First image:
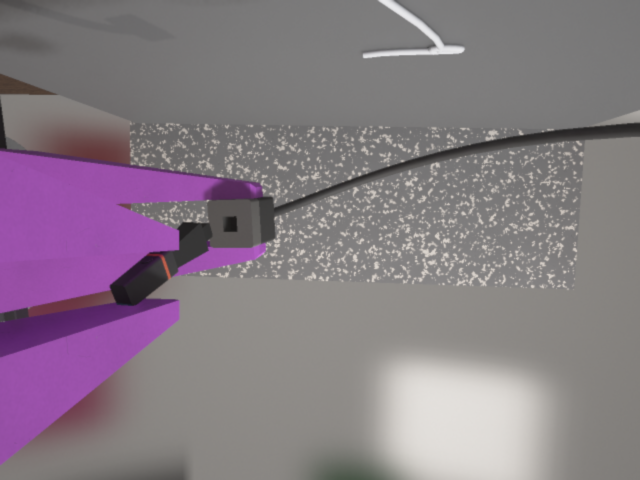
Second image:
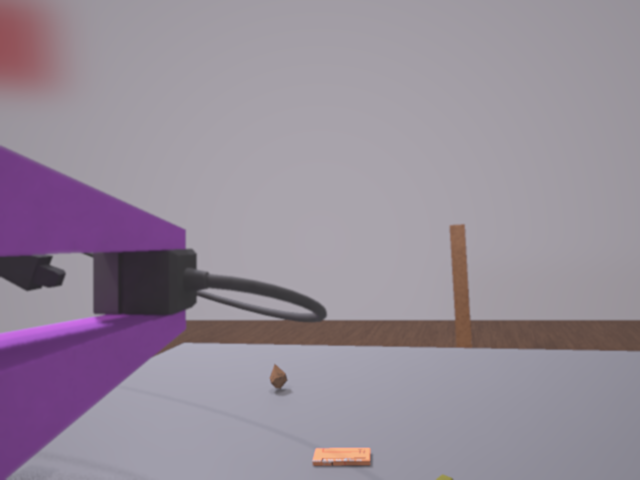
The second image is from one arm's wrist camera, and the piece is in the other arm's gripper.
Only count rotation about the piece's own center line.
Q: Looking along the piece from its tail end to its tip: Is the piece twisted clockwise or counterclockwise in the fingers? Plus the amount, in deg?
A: Clockwise, 2°
